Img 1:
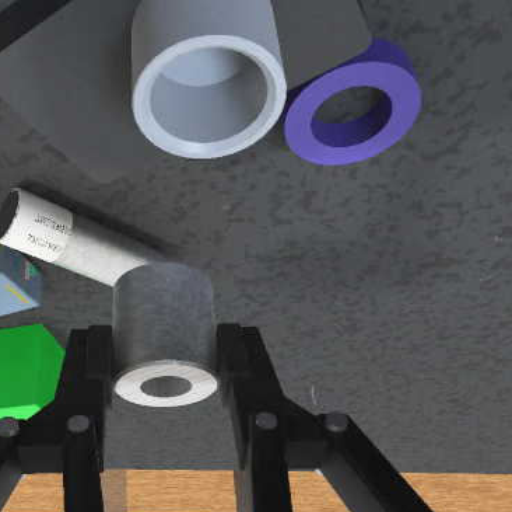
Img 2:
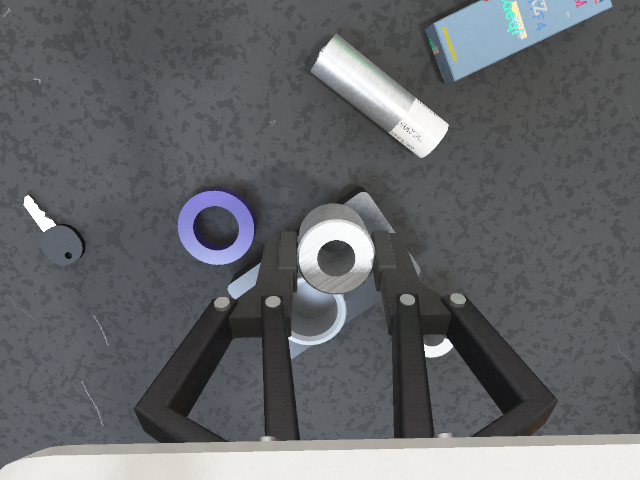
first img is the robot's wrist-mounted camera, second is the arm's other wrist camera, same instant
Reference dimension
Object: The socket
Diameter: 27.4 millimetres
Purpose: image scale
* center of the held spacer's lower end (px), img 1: [162, 291]
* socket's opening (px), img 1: [208, 104]
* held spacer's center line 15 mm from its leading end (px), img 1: [164, 339]
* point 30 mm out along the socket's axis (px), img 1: [218, 206]
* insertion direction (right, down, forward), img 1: [-0.02, -0.88, 0.47]
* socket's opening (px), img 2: [309, 312]
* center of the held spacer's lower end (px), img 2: [332, 236]
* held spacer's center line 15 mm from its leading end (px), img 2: [334, 247]
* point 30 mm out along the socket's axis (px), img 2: [309, 341]
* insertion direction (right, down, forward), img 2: [-0.02, -0.26, 0.97]
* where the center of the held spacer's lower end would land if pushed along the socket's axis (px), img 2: [330, 223]
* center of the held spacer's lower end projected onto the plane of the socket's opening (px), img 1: [159, 223]
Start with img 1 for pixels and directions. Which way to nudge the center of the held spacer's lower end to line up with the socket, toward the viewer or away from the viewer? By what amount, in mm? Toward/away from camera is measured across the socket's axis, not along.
41.9 mm toward
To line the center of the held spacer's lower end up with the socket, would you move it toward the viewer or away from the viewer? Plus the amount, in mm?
41.9 mm toward
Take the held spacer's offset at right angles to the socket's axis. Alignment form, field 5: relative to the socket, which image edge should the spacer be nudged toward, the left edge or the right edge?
Right edge
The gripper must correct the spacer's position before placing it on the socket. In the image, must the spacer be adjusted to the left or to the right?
To the right
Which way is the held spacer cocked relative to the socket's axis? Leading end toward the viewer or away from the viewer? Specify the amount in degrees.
1° away
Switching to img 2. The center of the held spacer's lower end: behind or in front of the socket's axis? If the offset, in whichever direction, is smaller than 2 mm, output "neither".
in front
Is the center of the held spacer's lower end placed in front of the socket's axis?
yes
